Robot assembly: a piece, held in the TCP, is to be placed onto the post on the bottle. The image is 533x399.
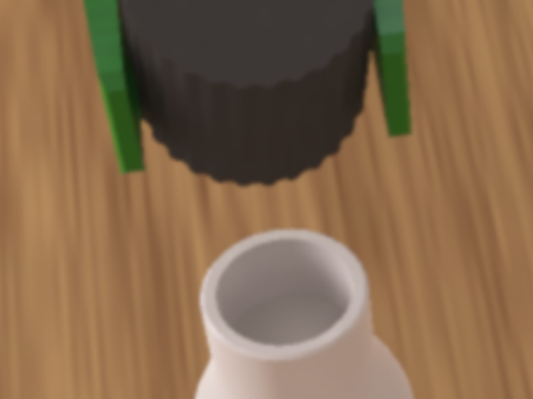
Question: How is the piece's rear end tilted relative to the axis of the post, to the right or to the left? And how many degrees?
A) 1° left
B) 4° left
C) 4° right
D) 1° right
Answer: C
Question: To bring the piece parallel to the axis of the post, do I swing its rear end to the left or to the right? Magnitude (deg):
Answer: left, 4°
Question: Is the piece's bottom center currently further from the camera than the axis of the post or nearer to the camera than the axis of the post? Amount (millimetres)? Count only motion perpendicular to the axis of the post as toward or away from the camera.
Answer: 0 mm
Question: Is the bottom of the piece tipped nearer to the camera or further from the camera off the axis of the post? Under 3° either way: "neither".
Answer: further
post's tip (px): (284, 291)
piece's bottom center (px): (250, 78)
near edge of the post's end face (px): (293, 354)
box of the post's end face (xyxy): [203, 229, 364, 355]
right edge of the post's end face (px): (363, 279)
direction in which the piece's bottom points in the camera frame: [-0.06, 0.22, 0.97]
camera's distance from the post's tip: 31.8 cm
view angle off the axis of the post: 40°
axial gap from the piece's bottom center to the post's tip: 45 mm
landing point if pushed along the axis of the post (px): (283, 290)
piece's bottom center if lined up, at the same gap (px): (251, 79)
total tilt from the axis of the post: 20°
